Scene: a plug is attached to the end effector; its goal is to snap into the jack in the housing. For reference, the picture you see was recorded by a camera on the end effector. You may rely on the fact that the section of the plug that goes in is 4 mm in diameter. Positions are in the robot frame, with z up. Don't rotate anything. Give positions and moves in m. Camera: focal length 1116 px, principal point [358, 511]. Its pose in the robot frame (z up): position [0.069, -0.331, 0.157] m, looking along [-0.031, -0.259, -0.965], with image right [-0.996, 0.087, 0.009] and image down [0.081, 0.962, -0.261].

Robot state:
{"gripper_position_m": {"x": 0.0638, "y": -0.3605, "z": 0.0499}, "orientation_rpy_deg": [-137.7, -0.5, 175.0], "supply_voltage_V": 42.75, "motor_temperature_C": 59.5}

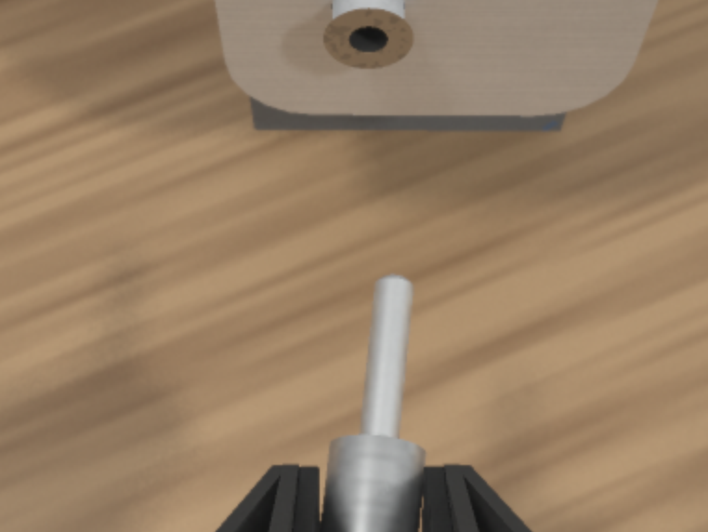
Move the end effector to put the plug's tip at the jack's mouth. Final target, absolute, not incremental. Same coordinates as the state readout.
{"x": 0.0641, "y": -0.3880, "z": 0.0518}
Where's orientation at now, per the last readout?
[-137.7, -0.5, 175.0]
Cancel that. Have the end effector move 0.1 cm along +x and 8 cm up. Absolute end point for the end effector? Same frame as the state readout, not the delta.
{"x": 0.0648, "y": -0.3605, "z": 0.1299}
